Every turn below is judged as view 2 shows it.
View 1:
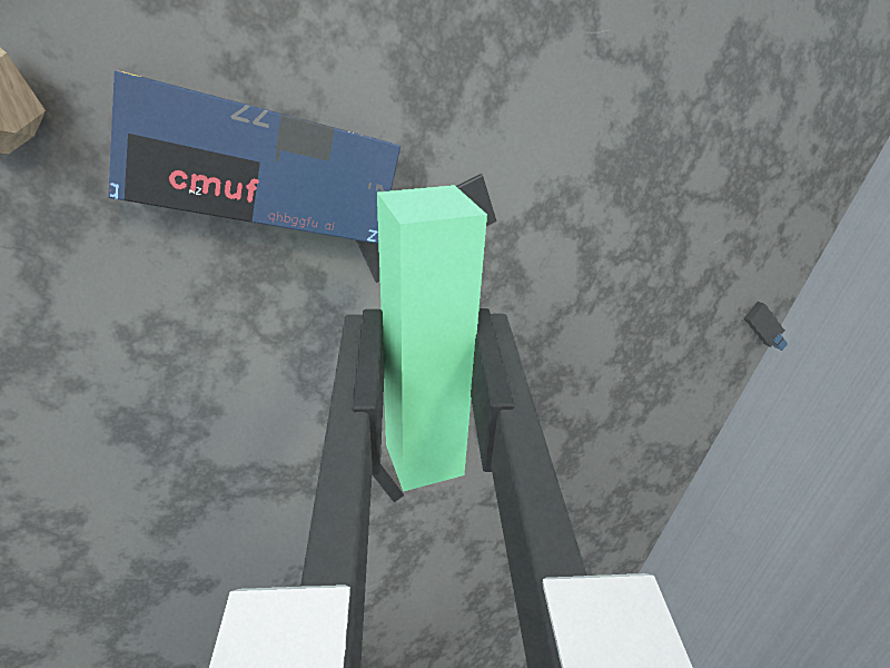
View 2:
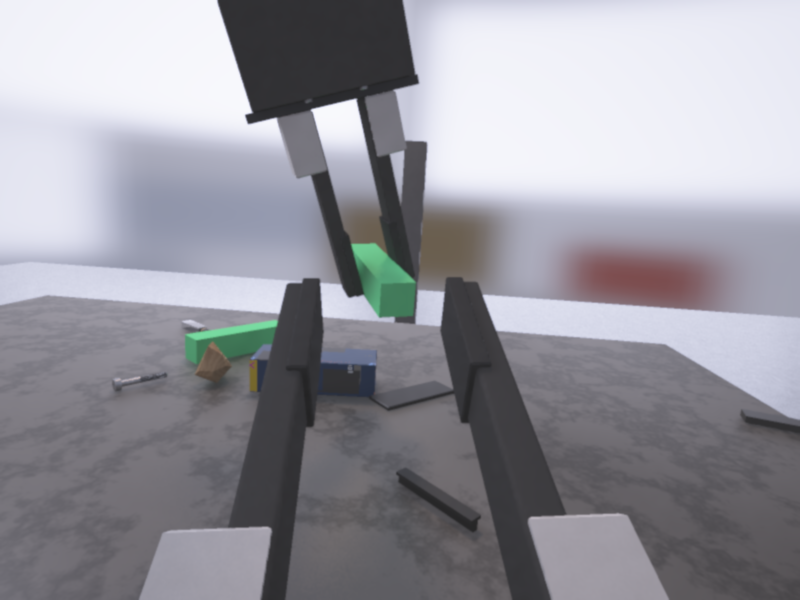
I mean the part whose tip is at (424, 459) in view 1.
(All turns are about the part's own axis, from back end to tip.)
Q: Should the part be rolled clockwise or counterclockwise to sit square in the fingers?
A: Counterclockwise
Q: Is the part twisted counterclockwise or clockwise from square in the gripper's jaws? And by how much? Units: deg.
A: Clockwise, 16 deg
